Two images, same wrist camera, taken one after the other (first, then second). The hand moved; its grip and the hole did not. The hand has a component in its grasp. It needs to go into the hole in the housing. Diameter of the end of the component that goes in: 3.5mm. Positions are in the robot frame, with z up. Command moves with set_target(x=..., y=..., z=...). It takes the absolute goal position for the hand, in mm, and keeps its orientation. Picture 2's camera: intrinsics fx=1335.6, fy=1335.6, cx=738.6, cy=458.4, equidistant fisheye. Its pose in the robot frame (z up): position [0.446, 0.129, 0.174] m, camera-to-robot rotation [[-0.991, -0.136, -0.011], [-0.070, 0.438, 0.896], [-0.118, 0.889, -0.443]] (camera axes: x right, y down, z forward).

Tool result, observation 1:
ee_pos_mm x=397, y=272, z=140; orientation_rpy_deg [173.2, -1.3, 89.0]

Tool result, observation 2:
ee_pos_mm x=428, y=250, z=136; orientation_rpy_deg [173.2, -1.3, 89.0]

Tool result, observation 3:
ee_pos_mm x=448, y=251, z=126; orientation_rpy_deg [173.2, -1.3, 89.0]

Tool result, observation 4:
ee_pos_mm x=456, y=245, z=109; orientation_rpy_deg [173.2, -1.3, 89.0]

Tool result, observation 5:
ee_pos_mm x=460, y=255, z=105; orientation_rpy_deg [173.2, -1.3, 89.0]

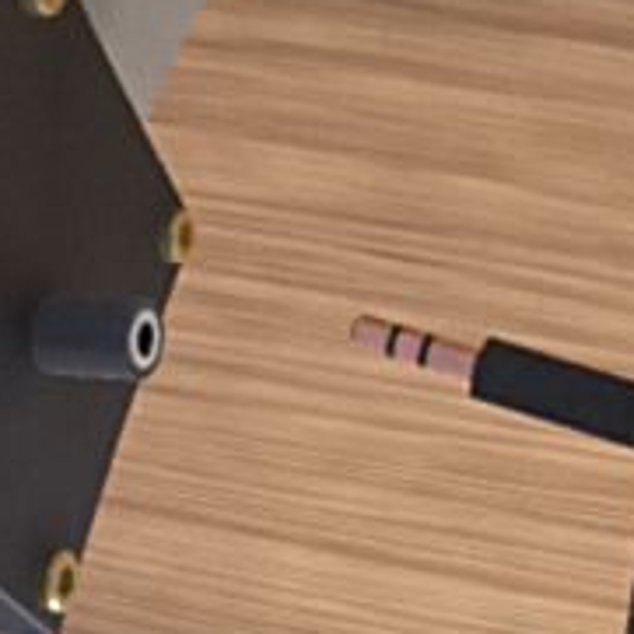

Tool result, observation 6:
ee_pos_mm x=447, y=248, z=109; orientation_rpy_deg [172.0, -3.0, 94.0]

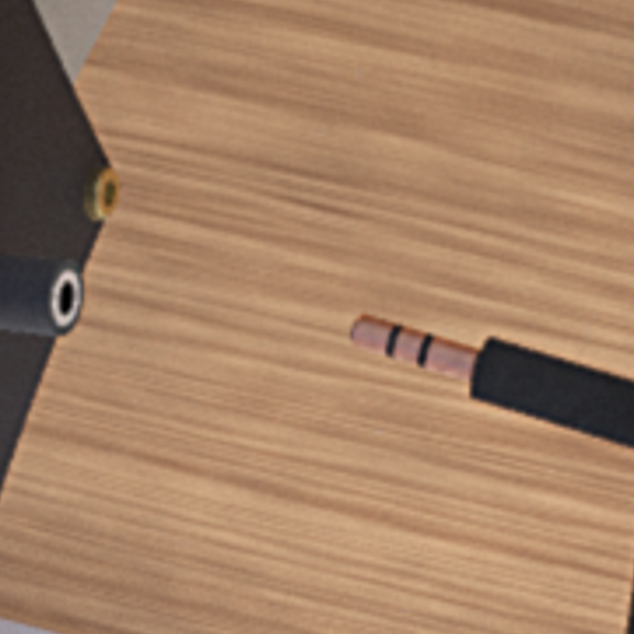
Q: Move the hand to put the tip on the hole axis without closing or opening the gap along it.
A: set_target(x=447, y=250, z=109)
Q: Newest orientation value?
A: [172.0, -3.0, 94.0]
